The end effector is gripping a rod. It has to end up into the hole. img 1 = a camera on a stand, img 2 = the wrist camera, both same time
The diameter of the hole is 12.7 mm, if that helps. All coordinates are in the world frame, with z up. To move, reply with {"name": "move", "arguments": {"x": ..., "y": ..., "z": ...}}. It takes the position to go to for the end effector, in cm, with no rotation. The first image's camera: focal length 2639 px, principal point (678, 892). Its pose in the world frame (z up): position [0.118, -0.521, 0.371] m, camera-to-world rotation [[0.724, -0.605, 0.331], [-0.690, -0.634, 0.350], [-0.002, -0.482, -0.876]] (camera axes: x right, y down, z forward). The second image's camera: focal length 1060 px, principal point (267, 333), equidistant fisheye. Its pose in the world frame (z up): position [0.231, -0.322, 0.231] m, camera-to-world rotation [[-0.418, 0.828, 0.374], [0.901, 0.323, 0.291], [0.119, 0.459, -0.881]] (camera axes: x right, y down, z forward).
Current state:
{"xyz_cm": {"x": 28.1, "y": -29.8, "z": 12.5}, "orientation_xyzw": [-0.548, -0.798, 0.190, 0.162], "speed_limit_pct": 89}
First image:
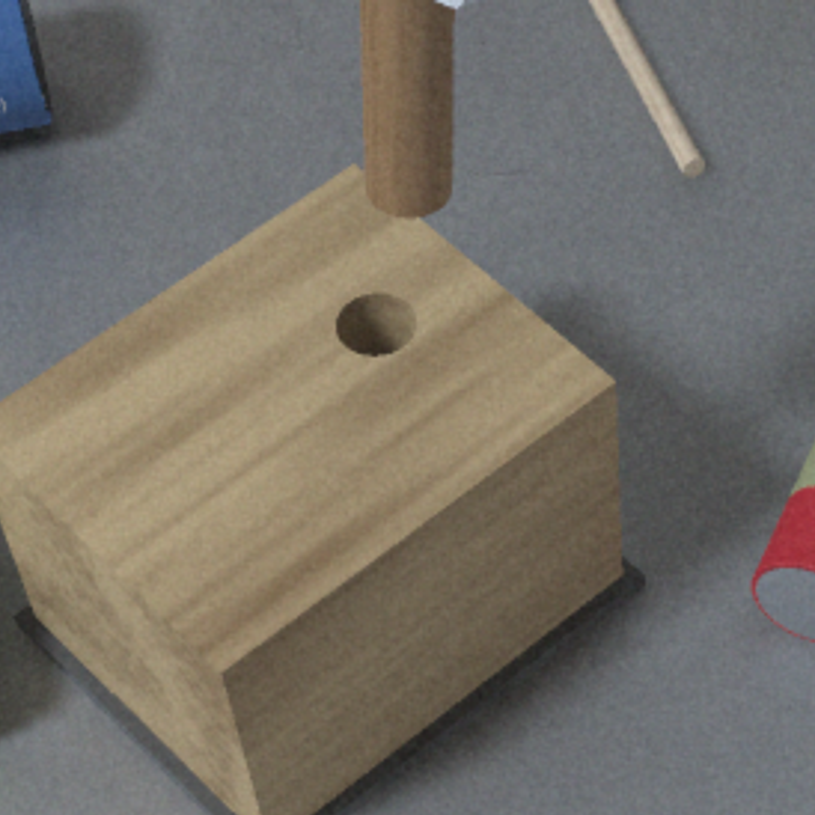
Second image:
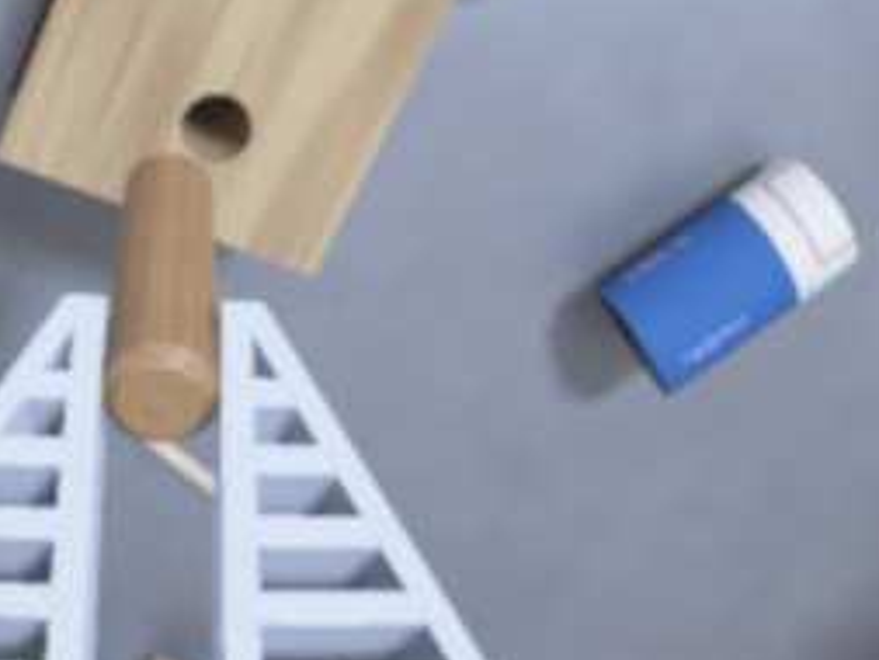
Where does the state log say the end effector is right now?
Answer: {"x": 28.1, "y": -29.8, "z": 12.5}
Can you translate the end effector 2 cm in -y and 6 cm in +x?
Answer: {"name": "move", "arguments": {"x": 34.1, "y": -31.8, "z": 12.5}}
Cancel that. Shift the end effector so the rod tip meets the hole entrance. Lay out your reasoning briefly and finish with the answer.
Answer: Now at {"x": 28.1, "y": -29.8, "z": 12.5}
Move by {"x": -0.3, "y": 0.9, "z": -3.3}
x: 28.1 - 0.3 = 27.8
y: -29.8 + 0.9 = -28.9
z: 12.5 - 3.3 = 9.2
Answer: {"name": "move", "arguments": {"x": 27.8, "y": -28.9, "z": 9.2}}
